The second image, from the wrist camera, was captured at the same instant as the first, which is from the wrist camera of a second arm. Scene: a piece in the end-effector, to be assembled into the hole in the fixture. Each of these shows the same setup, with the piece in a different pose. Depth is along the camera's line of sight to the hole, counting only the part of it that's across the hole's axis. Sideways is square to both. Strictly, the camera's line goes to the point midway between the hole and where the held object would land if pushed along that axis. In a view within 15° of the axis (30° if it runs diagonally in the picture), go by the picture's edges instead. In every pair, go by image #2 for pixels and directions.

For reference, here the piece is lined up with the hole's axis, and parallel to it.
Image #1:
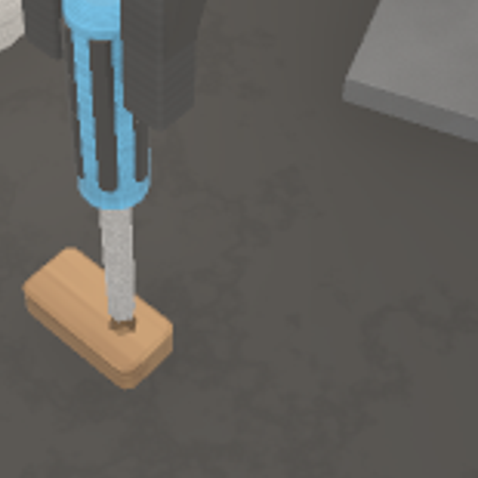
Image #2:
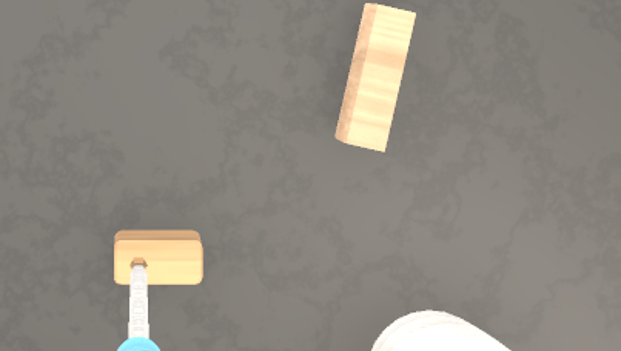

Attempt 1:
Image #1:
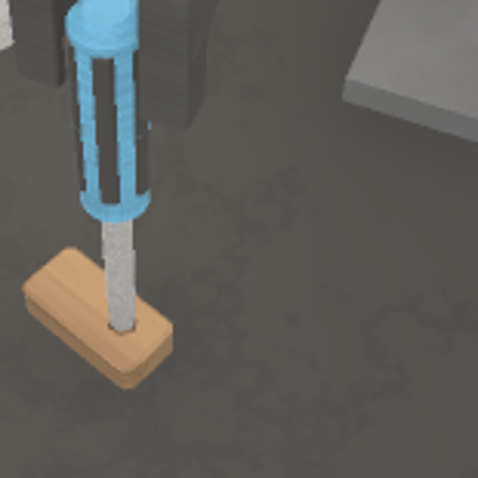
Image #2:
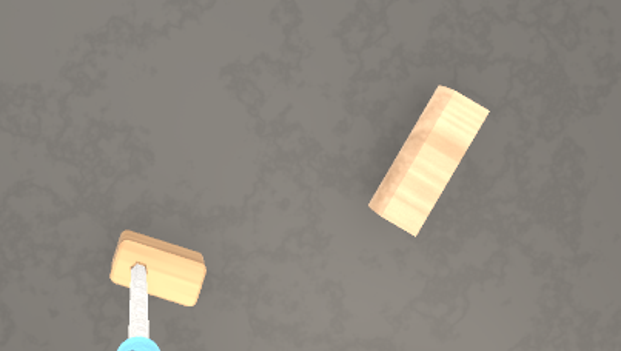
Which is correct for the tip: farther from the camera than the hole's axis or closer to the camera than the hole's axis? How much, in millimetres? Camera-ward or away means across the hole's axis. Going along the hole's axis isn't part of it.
0.0 mm

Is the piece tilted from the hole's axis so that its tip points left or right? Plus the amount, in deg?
0 degrees
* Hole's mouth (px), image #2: [138, 270]
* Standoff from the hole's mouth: 0.8 mm

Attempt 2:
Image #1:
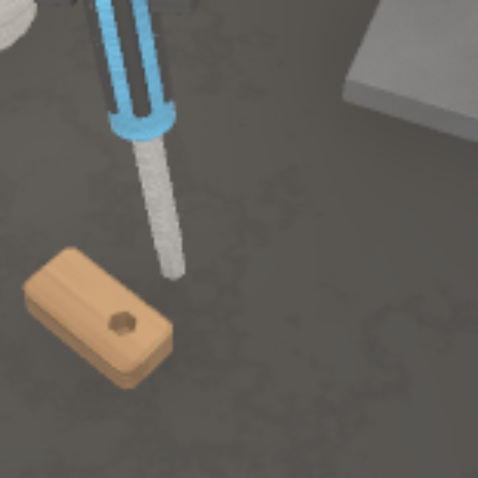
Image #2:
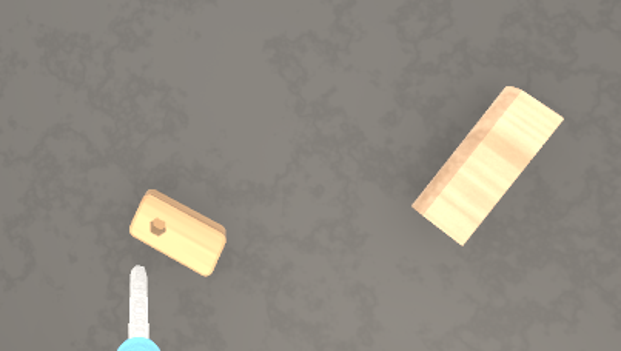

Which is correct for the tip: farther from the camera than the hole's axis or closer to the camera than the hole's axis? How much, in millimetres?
Farther, 19.9 mm

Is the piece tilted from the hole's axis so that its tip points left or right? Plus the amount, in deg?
Left, 12 degrees
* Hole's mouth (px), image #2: [157, 227]
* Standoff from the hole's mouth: 0.7 mm
